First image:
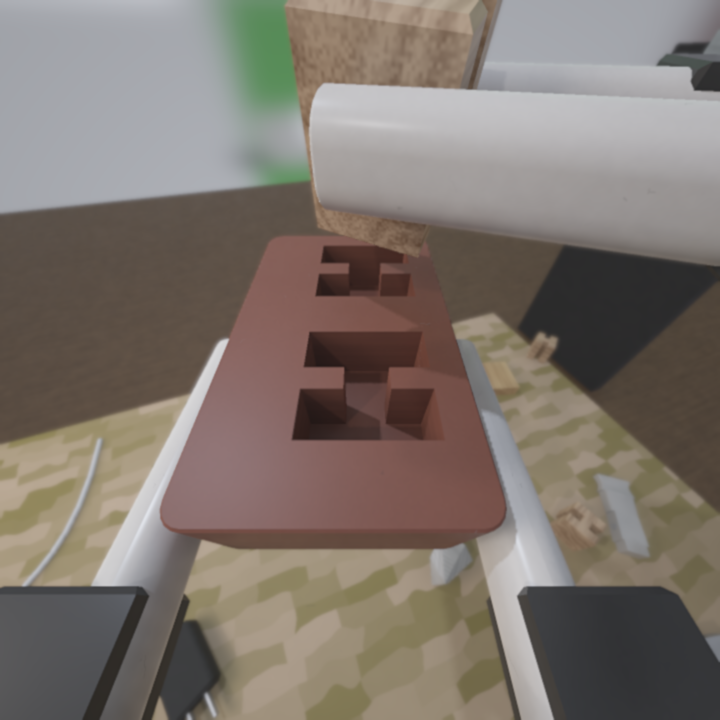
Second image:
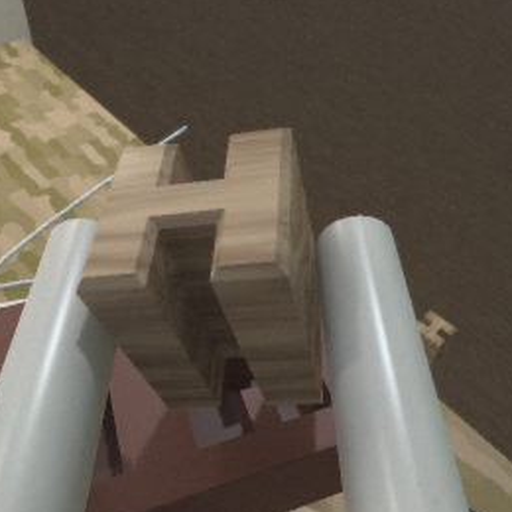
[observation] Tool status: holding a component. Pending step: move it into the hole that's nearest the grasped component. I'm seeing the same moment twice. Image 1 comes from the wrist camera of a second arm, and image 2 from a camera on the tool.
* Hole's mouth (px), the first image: (364, 268)
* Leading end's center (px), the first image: (384, 214)
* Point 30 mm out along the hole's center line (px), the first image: (366, 145)
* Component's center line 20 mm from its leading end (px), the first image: (393, 117)
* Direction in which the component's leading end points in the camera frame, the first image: [0.00, 0.44, 0.90]
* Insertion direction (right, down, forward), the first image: [0.00, 0.63, 0.77]
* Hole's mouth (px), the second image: (245, 366)
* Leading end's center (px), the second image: (250, 340)
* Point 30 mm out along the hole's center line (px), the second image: (243, 265)
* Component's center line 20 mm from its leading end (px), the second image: (221, 272)
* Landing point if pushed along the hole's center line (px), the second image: (250, 387)
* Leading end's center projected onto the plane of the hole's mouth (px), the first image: (381, 269)
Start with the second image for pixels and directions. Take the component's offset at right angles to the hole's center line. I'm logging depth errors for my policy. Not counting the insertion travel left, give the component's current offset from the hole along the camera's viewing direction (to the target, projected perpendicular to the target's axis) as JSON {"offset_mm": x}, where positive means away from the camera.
{"offset_mm": -4.8}
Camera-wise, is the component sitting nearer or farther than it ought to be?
nearer
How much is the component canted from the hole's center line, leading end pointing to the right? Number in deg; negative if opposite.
+12
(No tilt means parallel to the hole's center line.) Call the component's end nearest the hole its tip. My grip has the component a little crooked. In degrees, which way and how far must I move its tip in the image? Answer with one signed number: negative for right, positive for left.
12°
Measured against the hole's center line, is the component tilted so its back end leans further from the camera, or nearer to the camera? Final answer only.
Nearer
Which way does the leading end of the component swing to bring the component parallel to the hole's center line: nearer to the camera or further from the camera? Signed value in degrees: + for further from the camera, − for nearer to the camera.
-4
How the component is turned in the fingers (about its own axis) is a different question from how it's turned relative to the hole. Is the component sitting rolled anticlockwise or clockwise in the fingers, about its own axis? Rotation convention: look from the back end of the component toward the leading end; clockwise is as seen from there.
Clockwise
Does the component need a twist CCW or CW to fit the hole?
It needs a 23° twist CCW.
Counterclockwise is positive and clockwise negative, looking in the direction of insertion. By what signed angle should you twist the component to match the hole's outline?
+23°
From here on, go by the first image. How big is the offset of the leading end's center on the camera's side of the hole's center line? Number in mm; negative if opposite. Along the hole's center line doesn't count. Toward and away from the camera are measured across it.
+0.4
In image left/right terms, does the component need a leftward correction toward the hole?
Yes
